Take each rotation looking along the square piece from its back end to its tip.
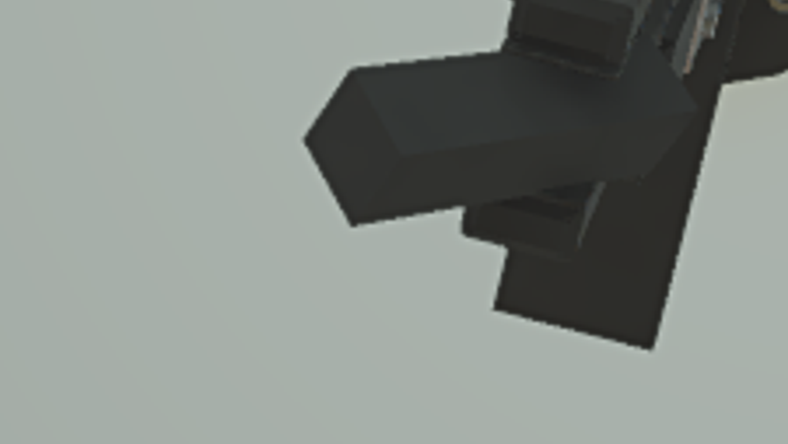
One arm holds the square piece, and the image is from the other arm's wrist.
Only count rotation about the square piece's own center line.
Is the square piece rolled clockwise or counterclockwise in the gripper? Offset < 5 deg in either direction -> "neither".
Counterclockwise
